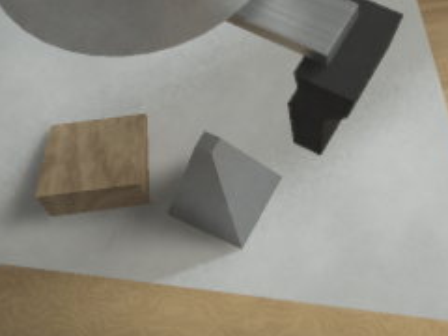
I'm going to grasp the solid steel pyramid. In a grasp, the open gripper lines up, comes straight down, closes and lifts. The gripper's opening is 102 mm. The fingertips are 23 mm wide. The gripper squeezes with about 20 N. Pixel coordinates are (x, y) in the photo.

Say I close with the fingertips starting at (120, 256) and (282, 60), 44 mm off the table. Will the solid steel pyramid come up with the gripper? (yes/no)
yes
